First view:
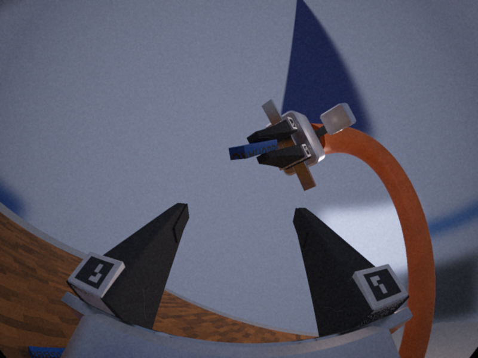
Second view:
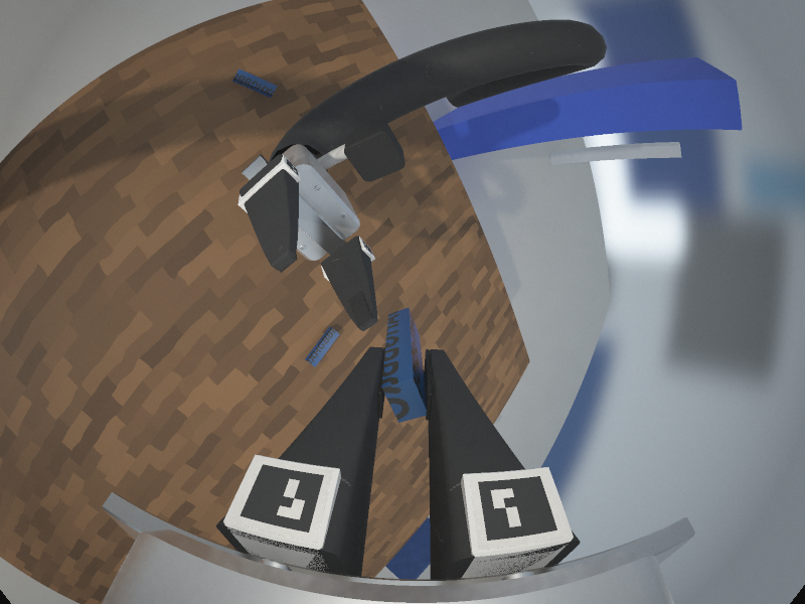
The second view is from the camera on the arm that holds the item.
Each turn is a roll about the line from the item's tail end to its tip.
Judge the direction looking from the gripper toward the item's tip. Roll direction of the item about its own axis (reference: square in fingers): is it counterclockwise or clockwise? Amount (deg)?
Counterclockwise, 21°
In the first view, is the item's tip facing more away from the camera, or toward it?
Toward
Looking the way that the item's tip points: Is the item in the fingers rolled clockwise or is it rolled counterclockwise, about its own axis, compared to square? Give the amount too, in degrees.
Counterclockwise, 21°
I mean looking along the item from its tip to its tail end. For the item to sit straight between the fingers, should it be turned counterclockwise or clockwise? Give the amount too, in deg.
Counterclockwise, 21°
